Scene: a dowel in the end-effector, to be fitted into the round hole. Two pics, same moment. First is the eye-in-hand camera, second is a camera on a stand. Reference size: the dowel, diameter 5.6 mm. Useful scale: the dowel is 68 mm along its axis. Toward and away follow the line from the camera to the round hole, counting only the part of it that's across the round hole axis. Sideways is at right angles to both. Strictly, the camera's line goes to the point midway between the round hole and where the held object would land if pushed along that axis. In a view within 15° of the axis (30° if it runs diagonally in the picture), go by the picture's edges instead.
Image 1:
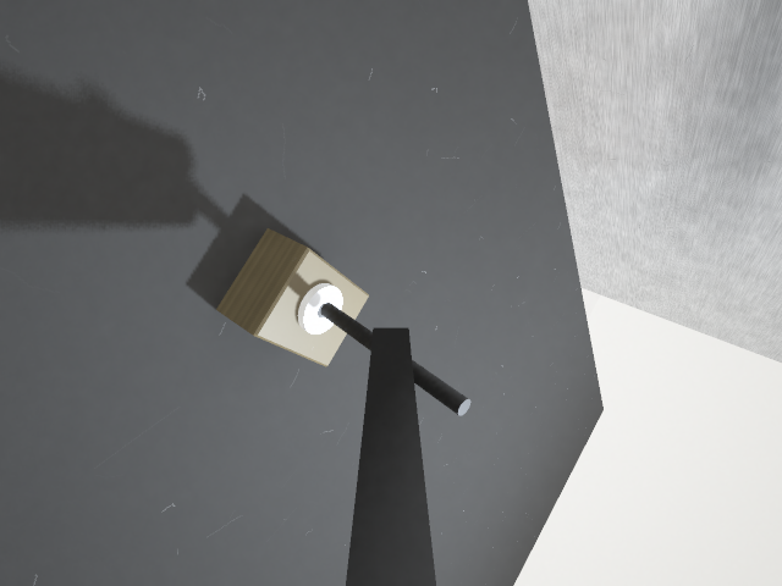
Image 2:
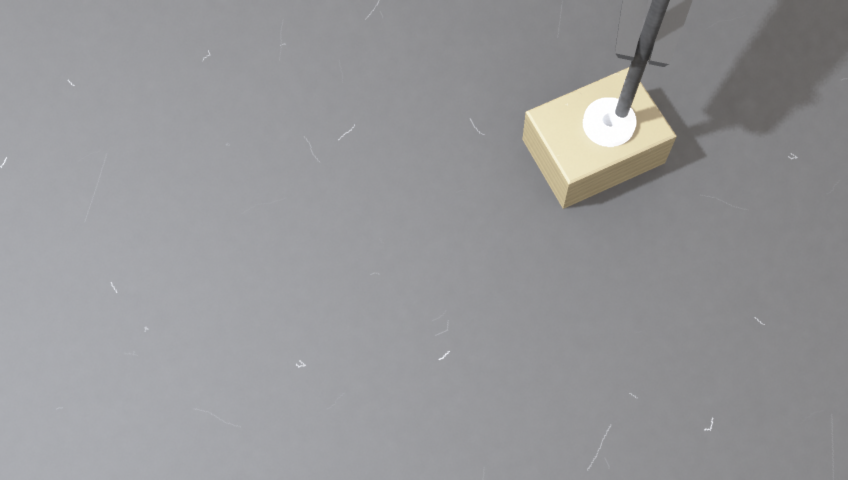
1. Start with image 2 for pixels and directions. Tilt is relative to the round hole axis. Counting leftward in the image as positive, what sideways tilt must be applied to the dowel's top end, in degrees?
2°
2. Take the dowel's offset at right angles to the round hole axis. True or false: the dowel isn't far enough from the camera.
False
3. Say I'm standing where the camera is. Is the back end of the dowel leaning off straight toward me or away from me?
Away
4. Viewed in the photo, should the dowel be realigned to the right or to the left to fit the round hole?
Left
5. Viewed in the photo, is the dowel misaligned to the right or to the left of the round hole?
Right
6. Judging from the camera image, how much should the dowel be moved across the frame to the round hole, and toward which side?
3.4 mm toward the left
